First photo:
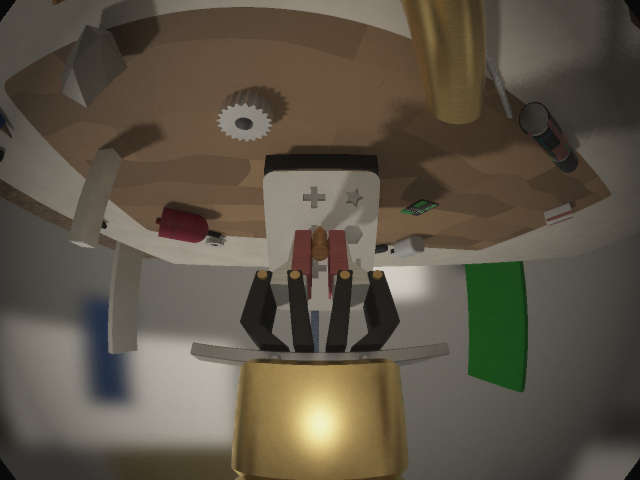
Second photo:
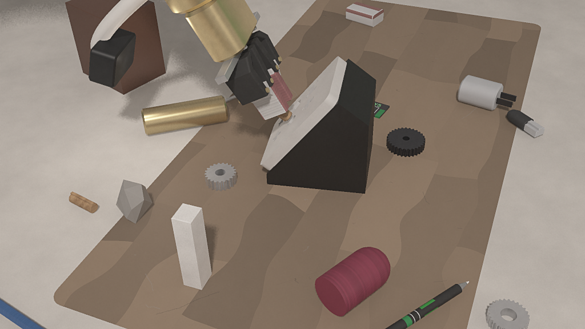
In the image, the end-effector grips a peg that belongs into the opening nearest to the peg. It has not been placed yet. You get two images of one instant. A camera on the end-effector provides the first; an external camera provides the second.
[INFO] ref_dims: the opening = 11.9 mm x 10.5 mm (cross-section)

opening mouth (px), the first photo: [314, 234]
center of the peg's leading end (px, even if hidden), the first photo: [319, 234]
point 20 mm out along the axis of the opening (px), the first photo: [313, 247]
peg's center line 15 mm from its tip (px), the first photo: [319, 244]
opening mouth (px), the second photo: [291, 120]
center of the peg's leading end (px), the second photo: [289, 117]
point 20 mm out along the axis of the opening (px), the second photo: [273, 107]
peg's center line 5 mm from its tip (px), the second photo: [284, 113]
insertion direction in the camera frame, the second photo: [0.79, 0.55, 0.25]
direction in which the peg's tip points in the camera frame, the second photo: [0.79, 0.55, 0.25]
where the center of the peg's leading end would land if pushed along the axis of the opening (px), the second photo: [291, 118]
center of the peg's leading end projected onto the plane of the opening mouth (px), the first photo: [319, 233]

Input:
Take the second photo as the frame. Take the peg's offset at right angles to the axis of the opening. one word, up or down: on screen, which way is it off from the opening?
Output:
up

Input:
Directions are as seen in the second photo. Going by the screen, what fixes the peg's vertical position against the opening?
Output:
Bring it lower

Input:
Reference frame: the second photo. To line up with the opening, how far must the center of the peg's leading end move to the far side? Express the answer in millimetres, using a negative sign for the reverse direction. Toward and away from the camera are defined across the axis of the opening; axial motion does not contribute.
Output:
-3

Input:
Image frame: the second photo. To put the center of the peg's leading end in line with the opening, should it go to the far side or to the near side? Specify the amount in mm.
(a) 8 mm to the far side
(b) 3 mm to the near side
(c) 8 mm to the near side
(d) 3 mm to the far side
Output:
b
